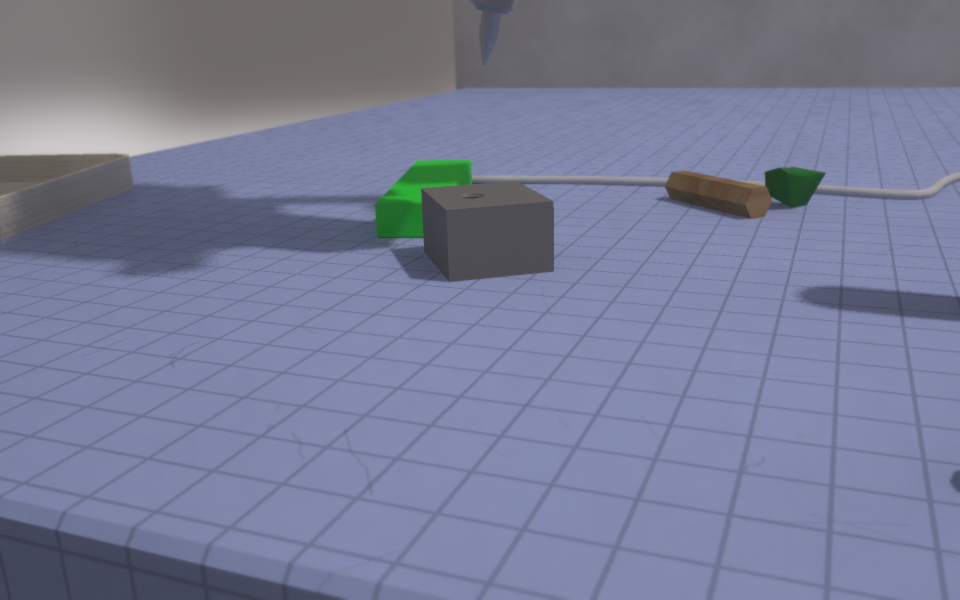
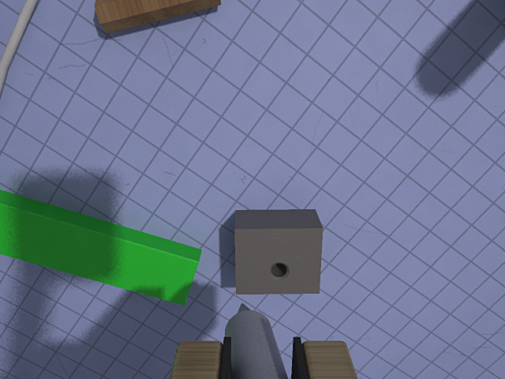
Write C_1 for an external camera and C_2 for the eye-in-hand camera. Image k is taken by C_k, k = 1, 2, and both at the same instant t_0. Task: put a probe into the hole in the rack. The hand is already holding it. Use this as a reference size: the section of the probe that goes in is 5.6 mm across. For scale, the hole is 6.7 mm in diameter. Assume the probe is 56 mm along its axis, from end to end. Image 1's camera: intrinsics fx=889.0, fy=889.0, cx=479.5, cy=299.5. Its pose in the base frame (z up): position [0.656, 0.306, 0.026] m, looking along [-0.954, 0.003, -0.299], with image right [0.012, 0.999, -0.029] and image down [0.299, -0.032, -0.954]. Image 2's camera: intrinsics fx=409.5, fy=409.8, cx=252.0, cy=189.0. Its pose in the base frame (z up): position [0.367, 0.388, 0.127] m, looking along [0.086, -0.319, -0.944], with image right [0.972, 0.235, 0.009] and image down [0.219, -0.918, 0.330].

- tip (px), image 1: [484, 64]
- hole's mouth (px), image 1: [470, 195]
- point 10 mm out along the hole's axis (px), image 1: [468, 161]
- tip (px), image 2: [242, 304]
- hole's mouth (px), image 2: [279, 271]
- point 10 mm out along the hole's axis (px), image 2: [280, 284]
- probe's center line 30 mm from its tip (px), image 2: [253, 357]
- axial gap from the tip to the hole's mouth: 36 mm
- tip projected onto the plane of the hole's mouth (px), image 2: [243, 252]
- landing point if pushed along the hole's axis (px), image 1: [487, 185]
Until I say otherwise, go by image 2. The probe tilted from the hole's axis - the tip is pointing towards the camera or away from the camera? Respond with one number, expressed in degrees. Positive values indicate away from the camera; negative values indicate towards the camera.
8
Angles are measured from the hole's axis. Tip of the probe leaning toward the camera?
No
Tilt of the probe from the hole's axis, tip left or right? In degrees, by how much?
left, 7°
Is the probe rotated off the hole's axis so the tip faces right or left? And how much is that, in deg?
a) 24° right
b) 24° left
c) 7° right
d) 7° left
d
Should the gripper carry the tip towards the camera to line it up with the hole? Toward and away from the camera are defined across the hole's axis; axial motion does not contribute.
no
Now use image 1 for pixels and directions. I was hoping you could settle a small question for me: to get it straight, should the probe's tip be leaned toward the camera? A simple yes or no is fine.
Yes
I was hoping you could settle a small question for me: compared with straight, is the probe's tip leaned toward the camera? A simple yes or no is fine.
No
